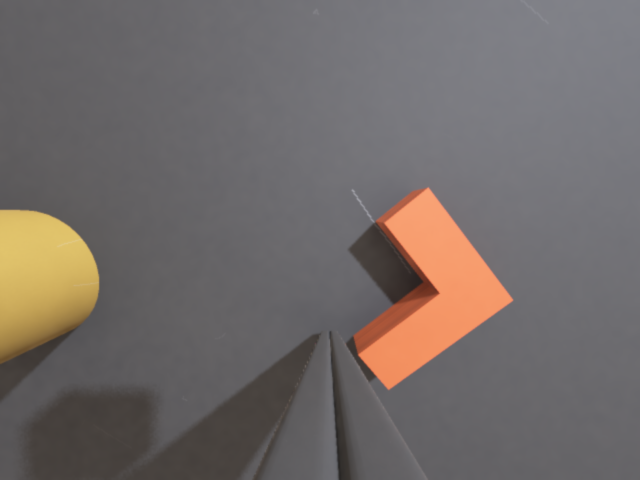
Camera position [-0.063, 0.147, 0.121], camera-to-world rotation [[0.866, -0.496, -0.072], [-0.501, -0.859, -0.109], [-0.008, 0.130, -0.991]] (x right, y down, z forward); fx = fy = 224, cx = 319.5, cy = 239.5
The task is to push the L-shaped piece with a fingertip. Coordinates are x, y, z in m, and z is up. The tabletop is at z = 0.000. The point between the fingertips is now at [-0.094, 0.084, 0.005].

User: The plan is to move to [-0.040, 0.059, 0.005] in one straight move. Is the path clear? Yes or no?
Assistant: No

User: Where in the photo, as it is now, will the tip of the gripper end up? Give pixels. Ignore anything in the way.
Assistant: [438, 328]

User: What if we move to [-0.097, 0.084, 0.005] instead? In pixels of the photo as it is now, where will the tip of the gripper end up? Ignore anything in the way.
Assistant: [325, 339]

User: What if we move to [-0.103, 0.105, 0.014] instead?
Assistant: [294, 321]
